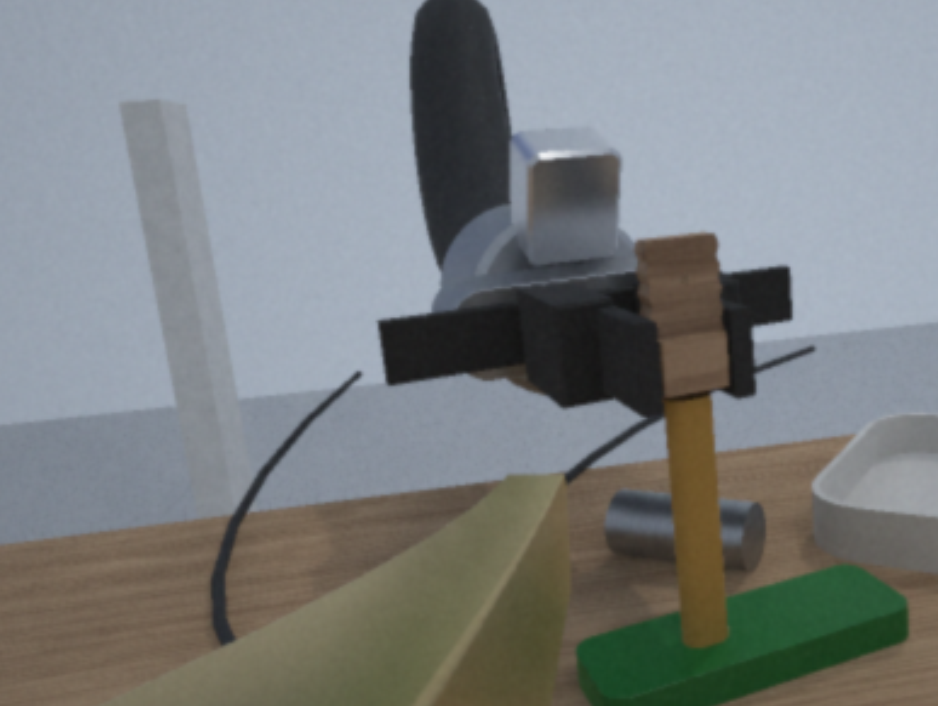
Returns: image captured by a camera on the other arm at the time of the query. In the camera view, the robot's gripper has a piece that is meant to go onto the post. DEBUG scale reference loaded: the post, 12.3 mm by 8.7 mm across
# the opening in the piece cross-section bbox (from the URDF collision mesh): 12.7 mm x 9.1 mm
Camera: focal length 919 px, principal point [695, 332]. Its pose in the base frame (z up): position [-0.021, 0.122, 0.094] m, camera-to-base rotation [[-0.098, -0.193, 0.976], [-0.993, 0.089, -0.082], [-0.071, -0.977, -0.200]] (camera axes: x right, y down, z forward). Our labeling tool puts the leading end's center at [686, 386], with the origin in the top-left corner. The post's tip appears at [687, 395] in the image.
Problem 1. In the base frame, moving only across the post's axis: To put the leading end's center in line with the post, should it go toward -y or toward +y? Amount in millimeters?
0 mm
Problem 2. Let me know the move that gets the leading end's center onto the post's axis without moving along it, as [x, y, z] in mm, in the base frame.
[0.0, 0.0, 0.0]
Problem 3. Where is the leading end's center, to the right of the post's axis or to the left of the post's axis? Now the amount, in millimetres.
0 mm
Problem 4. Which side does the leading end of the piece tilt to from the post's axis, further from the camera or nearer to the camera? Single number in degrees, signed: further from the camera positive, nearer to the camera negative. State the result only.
0
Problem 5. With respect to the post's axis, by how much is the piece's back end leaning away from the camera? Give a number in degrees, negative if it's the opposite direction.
0
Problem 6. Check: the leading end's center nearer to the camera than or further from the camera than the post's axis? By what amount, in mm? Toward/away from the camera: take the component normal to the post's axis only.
Unclear from this view: probably between 5 mm nearer and 5 mm further. I'd look again from closer, or from another side.
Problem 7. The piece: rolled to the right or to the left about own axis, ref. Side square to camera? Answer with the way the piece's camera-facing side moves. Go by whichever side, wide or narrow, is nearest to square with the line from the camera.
right
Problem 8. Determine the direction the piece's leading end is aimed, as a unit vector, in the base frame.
[0.00, 0.00, -1.00]
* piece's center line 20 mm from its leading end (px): [680, 307]
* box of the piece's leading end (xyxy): [643, 375, 731, 399]
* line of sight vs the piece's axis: 75°
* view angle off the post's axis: 75°
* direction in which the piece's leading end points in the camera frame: [0.07, 0.98, 0.20]
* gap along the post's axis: 2 mm
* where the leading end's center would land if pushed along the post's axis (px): [687, 395]
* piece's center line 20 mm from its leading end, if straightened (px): [680, 306]
